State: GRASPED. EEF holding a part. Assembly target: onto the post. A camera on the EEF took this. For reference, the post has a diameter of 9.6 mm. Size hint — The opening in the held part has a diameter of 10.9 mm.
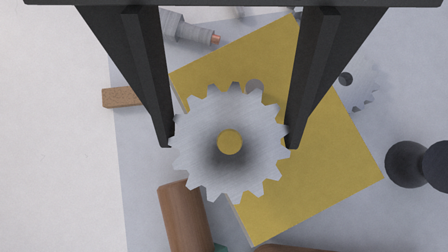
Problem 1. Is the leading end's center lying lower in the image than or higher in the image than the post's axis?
lower
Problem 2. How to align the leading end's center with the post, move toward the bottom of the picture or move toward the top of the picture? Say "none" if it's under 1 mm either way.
up
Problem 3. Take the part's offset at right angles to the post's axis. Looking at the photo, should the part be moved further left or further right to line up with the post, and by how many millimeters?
Further right, 12.8 mm
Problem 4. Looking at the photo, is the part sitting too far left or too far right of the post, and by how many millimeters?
Too far left, 12.8 mm
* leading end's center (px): [229, 142]
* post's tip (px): [254, 87]
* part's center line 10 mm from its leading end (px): [229, 141]
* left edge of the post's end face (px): [245, 88]
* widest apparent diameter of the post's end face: 19 px
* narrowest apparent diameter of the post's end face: 18 px
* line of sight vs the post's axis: 14.7°
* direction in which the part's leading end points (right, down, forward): [0.01, 0.10, 1.00]
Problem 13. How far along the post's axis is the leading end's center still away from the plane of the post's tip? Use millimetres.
Can't tell exactly when looking along the axis: about 6 to 21 mm. A side view would help.
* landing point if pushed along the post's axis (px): [229, 143]
